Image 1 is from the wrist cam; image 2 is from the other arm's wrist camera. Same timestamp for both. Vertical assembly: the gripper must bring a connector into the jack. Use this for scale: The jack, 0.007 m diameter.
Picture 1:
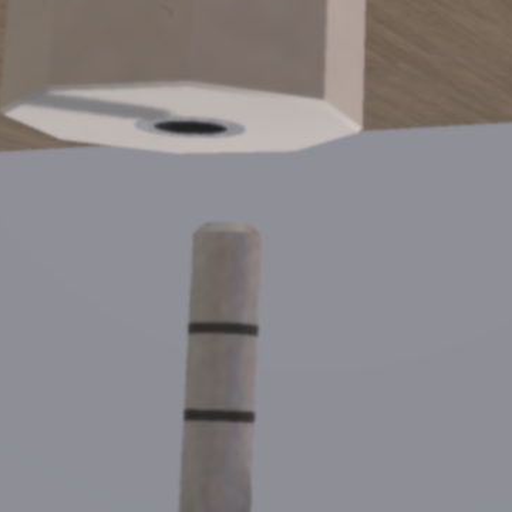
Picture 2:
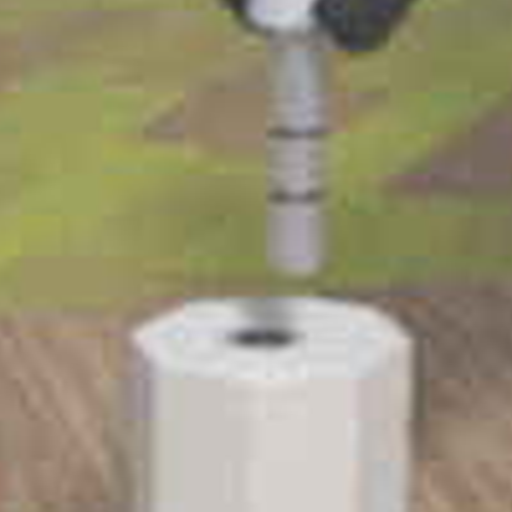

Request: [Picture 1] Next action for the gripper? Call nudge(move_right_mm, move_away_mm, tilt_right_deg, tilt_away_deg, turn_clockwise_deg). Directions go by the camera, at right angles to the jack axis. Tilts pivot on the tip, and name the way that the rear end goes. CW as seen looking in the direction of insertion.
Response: nudge(-3.9, 1.7, 0, 0, 0)
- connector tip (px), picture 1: x=228, y=224
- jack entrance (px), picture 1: x=190, y=127
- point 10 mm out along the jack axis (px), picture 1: x=184, y=233
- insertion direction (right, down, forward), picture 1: [0.03, -0.96, 0.28]
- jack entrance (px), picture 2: x=262, y=338
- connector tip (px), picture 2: x=295, y=269
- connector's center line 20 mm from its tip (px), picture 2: x=298, y=103
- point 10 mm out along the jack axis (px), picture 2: x=263, y=258
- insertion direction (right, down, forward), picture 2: [0.06, 0.92, 0.39]
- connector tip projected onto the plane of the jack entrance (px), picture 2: x=294, y=342
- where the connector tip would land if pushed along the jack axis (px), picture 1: x=232, y=125
